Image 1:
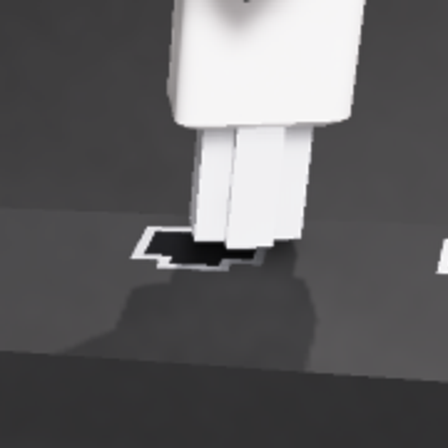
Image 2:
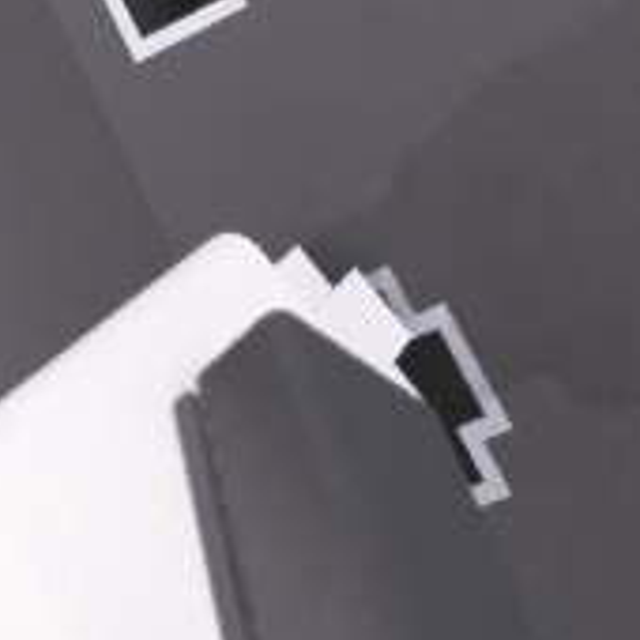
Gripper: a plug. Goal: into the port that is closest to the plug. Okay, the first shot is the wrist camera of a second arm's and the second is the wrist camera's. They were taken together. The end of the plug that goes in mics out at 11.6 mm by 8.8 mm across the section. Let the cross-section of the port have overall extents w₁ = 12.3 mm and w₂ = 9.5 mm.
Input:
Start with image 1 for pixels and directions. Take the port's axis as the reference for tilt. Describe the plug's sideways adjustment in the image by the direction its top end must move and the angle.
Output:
Left, 2°

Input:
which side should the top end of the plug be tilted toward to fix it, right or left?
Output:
left

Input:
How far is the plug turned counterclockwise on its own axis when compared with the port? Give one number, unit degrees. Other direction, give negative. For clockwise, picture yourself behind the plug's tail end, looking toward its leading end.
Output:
15

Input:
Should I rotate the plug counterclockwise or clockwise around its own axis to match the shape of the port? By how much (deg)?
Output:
15 degrees clockwise
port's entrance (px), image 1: (202, 245)
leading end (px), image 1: (243, 229)
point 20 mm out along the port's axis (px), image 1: (210, 80)
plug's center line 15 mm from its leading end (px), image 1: (256, 106)
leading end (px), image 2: (326, 353)
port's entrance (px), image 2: (385, 403)
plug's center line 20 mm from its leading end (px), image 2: (242, 452)
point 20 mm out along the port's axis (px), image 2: (316, 526)
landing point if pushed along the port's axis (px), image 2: (331, 346)
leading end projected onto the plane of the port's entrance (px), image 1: (243, 241)
